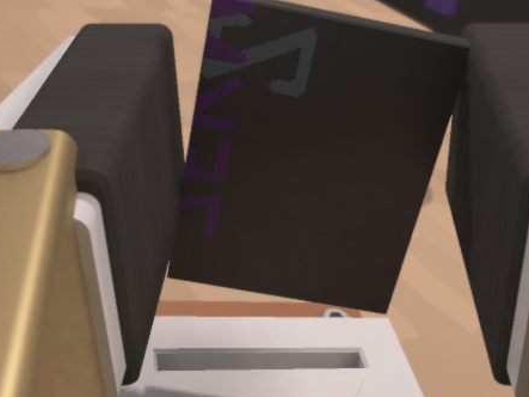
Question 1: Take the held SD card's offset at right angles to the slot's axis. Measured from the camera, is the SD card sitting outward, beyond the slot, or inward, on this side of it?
Inward
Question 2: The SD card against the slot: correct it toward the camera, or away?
away
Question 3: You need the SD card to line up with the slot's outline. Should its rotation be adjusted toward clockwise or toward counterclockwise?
It should be adjusted toward counterclockwise.
